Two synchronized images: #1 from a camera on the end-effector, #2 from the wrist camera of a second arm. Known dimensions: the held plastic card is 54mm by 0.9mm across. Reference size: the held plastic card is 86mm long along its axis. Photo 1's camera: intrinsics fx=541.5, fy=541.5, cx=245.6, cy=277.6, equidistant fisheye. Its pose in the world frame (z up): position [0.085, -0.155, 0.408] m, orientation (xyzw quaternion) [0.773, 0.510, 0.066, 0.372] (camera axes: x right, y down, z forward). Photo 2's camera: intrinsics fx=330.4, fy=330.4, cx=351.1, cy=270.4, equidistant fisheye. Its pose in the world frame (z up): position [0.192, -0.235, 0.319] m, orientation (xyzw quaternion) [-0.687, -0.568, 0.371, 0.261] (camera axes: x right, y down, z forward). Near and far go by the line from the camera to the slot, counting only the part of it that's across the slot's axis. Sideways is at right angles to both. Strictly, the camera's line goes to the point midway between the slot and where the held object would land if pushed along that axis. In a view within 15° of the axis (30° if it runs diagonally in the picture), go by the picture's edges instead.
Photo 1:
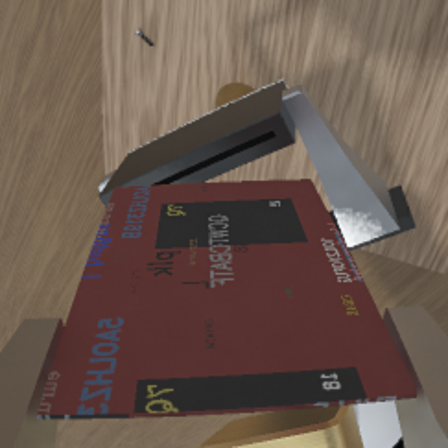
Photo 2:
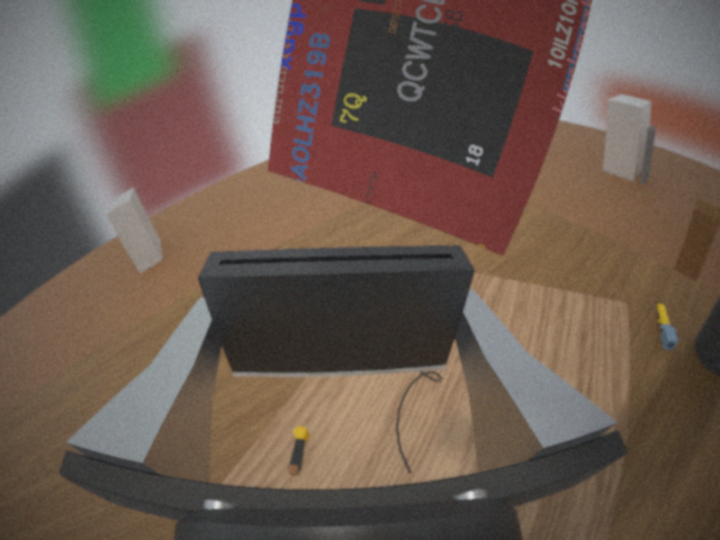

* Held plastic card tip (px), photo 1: x=212, y=183
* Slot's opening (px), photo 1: x=190, y=170
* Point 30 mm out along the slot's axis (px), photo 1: x=169, y=219
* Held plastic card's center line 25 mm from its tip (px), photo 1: x=215, y=222
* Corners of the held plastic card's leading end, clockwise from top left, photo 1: x=119, y=187, x=305, y=178, x=305, y=181, x=119, y=190
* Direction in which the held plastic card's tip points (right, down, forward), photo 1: [-0.08, -0.51, 0.86]
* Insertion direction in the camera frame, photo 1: [0.09, -0.58, 0.81]
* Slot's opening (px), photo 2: x=335, y=258
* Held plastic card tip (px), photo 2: x=377, y=207
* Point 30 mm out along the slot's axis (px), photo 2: x=333, y=125
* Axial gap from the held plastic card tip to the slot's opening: 13.5 mm
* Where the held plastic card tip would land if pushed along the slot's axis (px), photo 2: x=374, y=261
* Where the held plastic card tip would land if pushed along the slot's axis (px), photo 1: x=219, y=163
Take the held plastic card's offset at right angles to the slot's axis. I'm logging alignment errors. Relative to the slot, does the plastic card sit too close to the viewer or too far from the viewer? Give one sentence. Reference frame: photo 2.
It sits too close to the viewer.
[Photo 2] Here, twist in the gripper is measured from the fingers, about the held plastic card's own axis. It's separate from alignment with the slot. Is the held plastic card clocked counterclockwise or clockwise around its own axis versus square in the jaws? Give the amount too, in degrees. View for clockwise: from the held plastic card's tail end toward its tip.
0.3° counterclockwise
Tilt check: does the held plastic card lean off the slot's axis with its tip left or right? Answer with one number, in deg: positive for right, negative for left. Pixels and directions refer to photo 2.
-10.7
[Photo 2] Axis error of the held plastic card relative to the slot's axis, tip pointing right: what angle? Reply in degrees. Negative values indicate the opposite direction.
-10.7
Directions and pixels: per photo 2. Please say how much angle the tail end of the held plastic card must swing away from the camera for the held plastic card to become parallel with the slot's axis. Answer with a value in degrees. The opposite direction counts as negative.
-0.8
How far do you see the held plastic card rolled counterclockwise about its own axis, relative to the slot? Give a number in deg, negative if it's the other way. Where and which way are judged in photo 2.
-26.3
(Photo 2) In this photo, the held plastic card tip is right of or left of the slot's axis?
Right
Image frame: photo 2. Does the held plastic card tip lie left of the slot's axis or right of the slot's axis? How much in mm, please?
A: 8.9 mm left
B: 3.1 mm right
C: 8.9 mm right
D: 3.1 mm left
C
